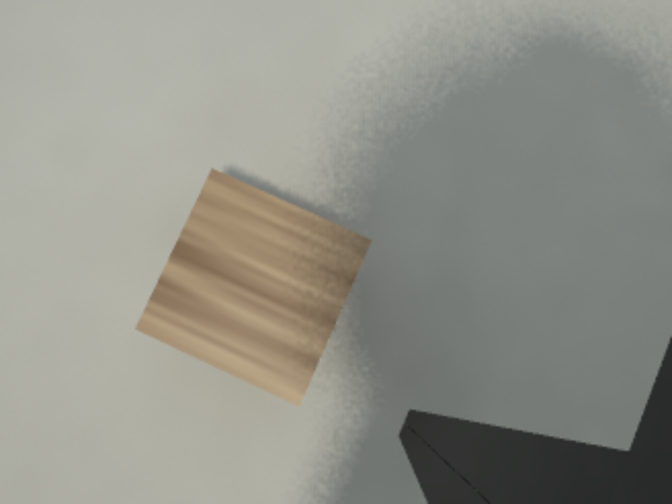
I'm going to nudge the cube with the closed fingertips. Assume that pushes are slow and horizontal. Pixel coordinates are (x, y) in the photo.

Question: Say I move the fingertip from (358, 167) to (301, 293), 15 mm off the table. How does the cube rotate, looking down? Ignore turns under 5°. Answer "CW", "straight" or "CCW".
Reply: CW
